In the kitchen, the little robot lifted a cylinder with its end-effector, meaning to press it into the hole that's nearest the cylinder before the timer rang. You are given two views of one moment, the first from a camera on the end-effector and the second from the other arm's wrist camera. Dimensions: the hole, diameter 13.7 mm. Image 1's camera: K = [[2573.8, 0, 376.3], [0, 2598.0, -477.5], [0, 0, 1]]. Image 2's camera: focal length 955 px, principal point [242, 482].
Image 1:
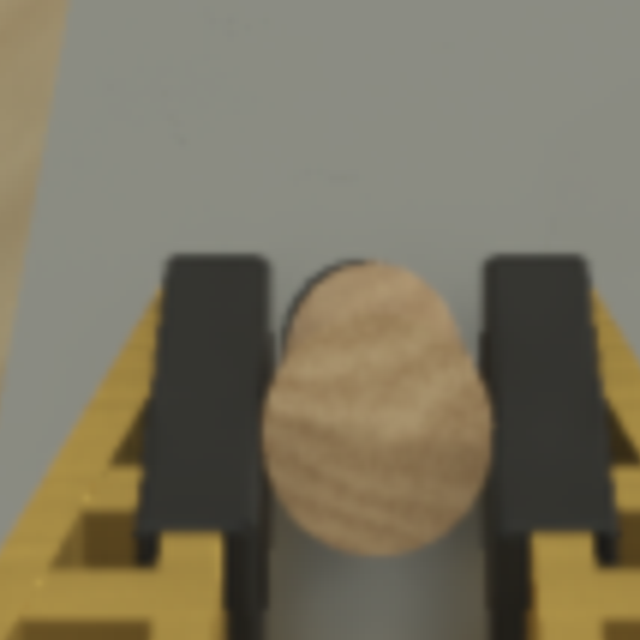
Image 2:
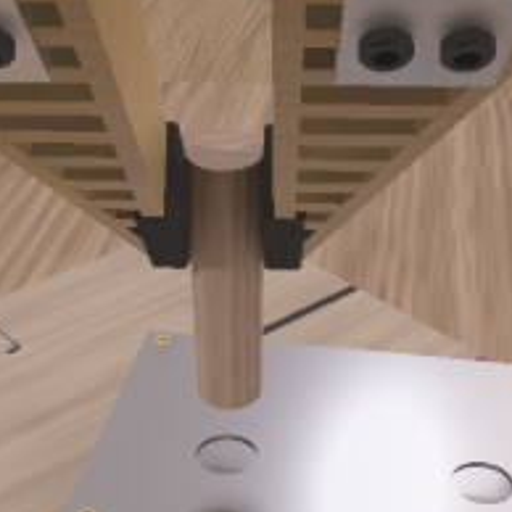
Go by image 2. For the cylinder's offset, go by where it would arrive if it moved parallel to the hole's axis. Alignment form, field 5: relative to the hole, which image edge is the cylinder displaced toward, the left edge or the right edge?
Right edge
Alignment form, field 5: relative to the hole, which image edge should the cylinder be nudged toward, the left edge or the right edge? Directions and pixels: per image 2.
Left edge
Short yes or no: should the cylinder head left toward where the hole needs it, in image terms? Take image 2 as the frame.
Yes
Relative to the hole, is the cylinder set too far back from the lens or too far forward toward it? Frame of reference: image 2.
Too far forward toward the lens, 1.5 mm.
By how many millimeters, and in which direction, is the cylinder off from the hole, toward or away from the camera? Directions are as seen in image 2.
1.5 mm toward the camera
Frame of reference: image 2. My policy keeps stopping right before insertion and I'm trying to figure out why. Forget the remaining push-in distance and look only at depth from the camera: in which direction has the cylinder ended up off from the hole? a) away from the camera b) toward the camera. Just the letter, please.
b
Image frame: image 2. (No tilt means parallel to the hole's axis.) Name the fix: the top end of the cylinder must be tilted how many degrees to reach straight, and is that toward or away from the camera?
7 degrees away from the camera
